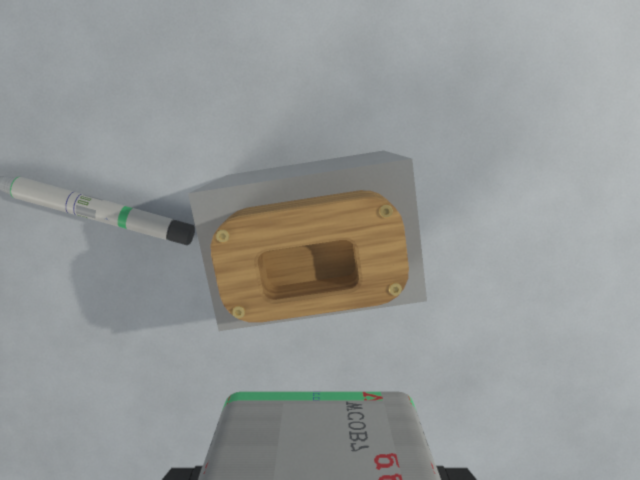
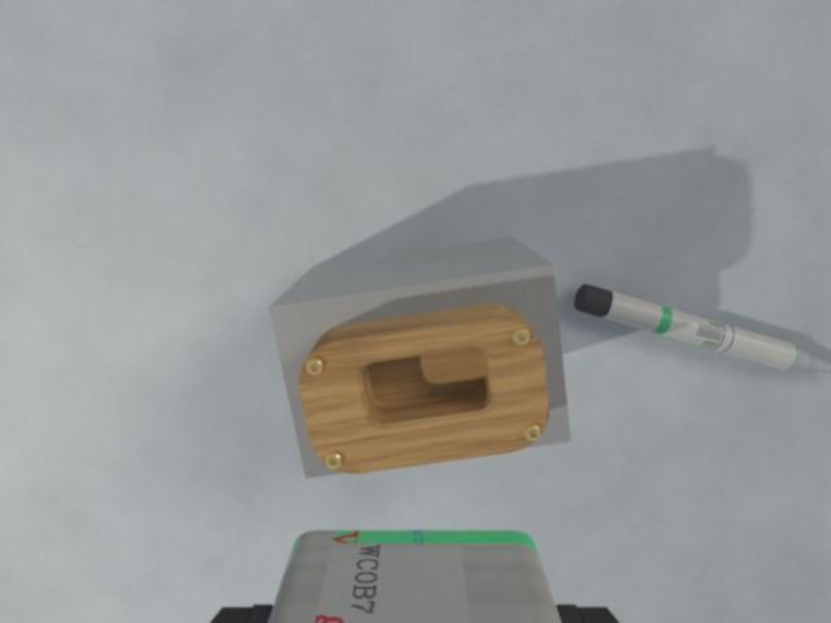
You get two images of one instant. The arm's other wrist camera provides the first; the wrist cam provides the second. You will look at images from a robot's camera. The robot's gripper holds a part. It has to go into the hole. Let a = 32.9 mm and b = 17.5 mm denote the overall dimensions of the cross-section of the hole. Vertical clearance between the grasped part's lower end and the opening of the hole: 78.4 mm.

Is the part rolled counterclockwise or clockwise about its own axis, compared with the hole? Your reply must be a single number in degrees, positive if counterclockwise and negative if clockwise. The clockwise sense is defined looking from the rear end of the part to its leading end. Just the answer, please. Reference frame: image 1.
-8.7
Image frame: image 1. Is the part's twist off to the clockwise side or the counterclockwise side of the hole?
clockwise
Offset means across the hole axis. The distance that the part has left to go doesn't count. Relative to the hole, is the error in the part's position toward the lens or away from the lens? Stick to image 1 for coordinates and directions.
Away from the lens
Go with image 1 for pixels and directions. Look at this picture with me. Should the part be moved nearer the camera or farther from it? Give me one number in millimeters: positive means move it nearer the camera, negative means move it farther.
+3.2 mm
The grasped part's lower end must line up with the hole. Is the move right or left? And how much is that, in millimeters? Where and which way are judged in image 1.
left, 3.4 mm
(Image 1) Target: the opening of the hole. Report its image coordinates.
[308, 271]
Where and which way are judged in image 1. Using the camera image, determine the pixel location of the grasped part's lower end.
[319, 430]
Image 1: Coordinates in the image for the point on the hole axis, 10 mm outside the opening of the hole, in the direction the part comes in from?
[307, 280]
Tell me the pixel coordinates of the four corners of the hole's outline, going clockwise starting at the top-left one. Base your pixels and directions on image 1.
[255, 253], [353, 238], [360, 288], [264, 302]
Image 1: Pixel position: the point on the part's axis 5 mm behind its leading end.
[319, 450]
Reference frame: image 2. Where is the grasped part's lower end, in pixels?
[414, 580]
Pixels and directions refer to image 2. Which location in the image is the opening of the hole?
[427, 388]
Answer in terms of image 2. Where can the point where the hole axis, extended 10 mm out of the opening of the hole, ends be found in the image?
[428, 402]
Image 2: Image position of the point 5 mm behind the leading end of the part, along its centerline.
[414, 607]
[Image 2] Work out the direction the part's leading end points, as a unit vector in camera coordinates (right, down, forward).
[0.00, -0.23, 0.97]
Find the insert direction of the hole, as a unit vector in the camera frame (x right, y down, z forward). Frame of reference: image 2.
[0.00, -0.23, 0.97]
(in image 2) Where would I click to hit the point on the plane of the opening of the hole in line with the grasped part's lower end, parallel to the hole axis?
[414, 376]
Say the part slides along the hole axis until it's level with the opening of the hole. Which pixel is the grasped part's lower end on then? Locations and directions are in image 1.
[318, 280]
